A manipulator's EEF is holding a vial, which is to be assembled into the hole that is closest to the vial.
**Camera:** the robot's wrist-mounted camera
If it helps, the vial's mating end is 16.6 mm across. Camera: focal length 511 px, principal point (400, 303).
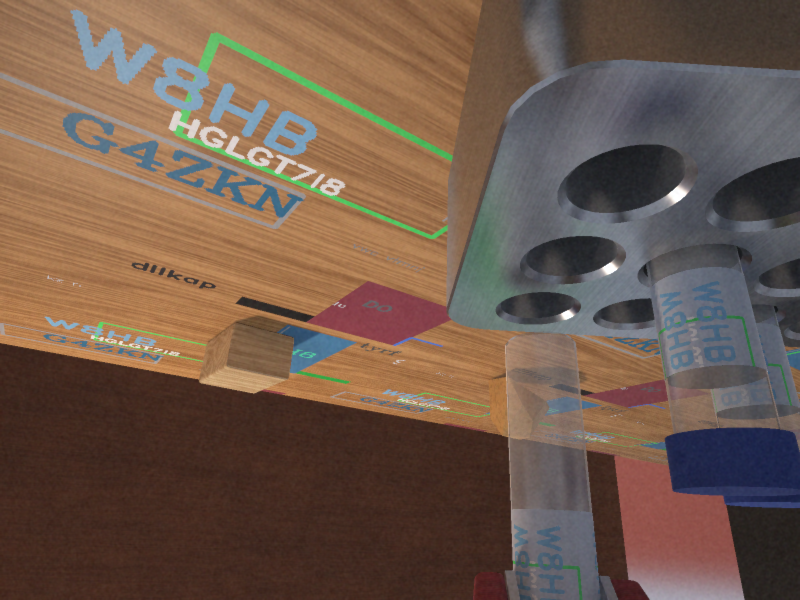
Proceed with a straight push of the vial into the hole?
Yes. It's lined up and straight, so push it straight in.
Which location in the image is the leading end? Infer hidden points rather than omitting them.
(539, 342)
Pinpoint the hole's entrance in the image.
(537, 309)
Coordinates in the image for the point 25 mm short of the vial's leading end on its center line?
(546, 447)
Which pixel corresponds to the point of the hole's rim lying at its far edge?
(538, 322)
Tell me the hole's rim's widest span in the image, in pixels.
74
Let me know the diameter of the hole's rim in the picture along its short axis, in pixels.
28
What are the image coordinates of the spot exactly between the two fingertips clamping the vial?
(553, 592)
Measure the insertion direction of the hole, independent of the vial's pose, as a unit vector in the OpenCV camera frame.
[0.05, -0.92, 0.40]
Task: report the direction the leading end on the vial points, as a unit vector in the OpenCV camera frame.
[0.05, -0.92, 0.40]
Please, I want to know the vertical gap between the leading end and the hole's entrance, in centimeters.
0.9
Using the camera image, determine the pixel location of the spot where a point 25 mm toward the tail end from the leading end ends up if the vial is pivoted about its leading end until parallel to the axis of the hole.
(546, 447)
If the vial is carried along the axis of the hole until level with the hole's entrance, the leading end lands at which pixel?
(537, 309)
